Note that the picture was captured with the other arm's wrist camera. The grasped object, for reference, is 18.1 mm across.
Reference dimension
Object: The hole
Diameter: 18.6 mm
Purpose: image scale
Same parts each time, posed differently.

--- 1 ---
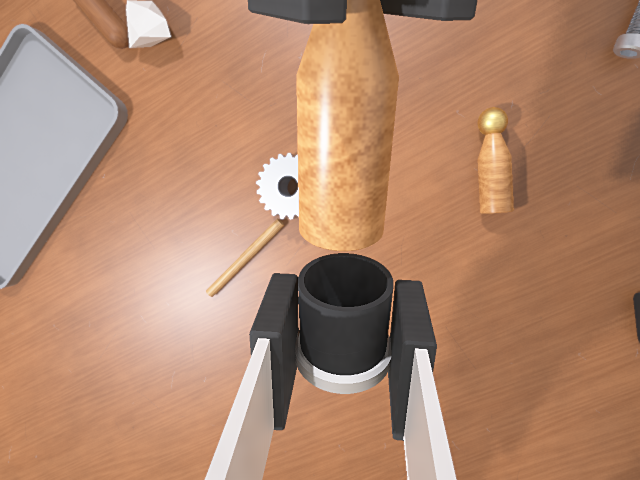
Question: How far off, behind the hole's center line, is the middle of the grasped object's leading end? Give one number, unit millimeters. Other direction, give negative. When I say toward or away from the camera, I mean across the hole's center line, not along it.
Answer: 2.8
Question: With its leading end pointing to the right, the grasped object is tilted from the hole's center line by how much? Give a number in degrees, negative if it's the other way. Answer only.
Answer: -1

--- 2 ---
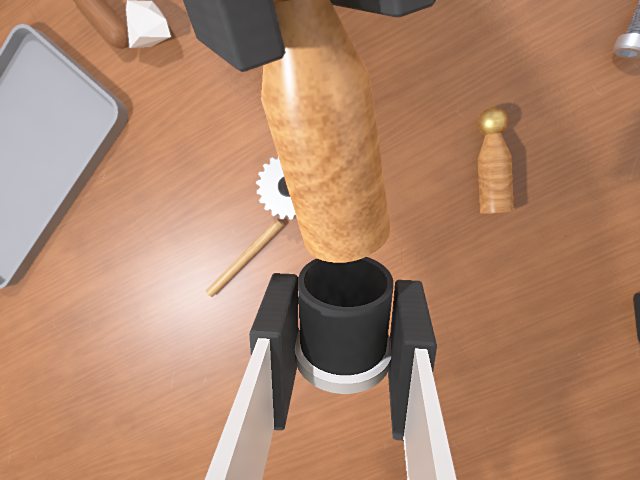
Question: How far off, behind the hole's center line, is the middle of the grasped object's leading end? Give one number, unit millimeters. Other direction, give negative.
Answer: 0.0
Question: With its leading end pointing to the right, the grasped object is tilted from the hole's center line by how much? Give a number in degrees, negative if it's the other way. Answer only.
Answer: 11

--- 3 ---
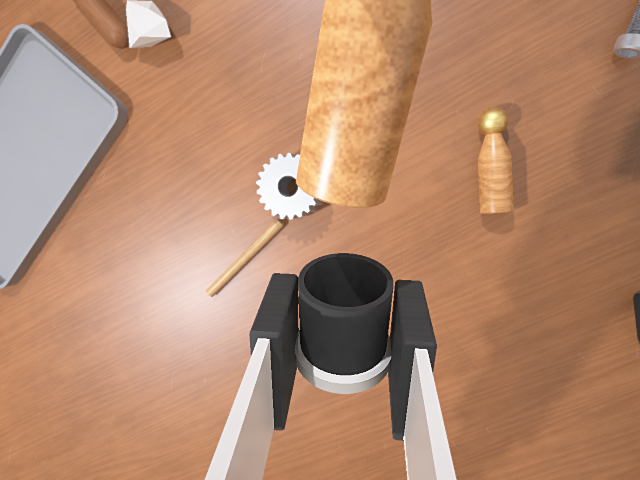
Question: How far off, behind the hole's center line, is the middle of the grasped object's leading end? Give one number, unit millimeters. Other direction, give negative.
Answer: 0.8
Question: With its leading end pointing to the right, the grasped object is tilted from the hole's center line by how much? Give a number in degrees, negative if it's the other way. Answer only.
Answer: -10

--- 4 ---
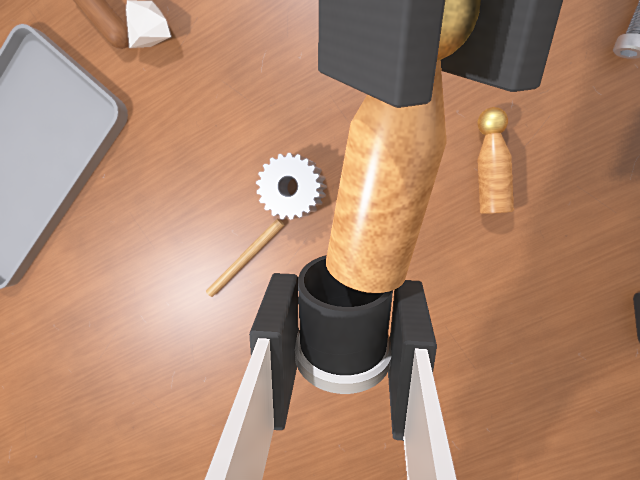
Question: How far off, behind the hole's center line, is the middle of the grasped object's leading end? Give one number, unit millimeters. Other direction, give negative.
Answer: 2.3
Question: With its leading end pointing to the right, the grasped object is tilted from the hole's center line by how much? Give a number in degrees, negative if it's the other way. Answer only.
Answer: -8

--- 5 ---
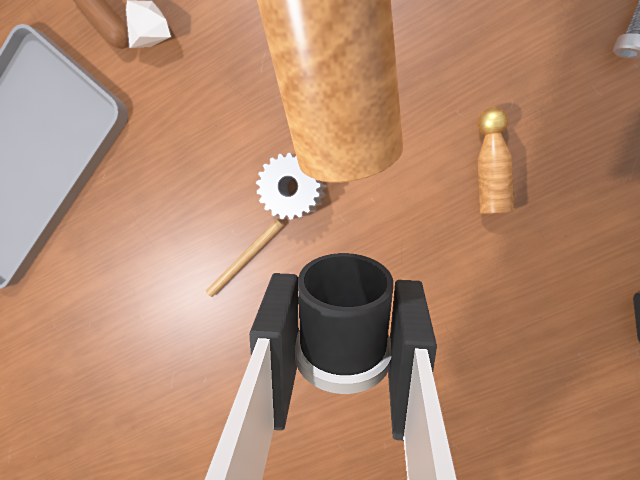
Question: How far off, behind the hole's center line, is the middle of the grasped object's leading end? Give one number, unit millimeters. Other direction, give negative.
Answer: -5.9
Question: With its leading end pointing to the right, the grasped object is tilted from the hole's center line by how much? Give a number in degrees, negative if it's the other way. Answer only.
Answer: 11

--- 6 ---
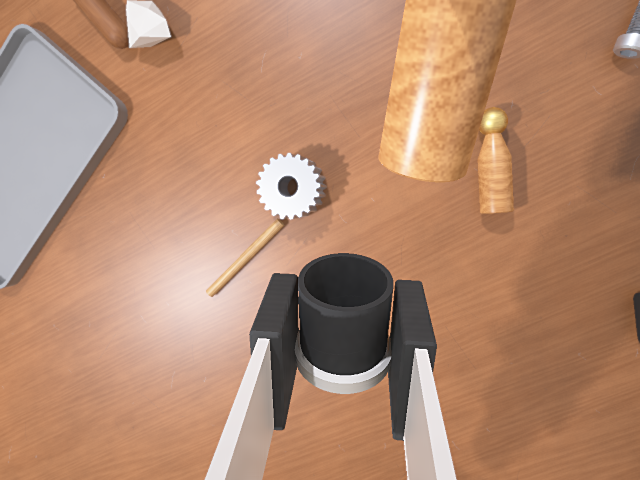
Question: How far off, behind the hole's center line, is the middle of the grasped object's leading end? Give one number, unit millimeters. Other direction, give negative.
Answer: 9.4
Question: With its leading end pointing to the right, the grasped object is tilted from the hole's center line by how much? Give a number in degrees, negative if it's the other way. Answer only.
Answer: -5

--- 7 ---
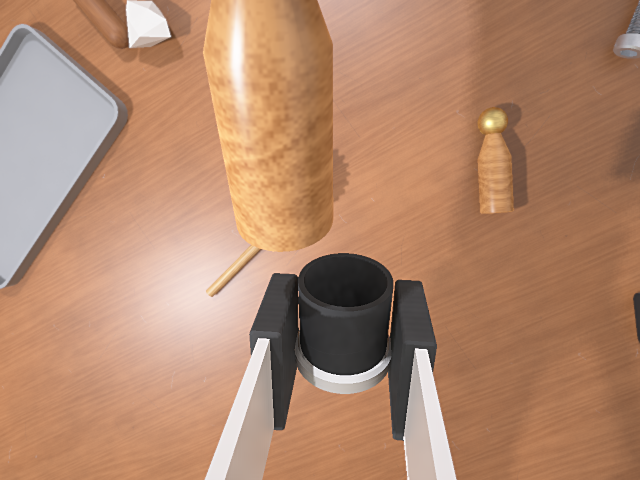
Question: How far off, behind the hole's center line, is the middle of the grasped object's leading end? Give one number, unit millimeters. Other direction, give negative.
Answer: -5.7
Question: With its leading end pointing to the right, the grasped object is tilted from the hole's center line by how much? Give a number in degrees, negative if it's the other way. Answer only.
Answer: 1

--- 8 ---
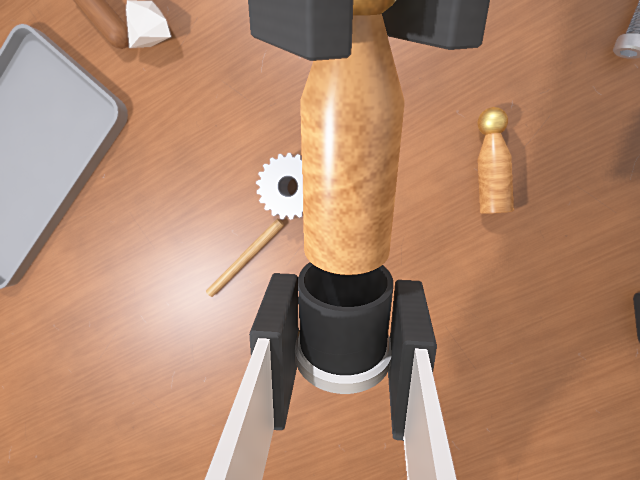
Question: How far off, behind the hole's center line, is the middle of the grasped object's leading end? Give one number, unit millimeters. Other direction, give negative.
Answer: 0.0
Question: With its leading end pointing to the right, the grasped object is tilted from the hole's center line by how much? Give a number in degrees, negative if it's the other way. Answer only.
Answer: 0
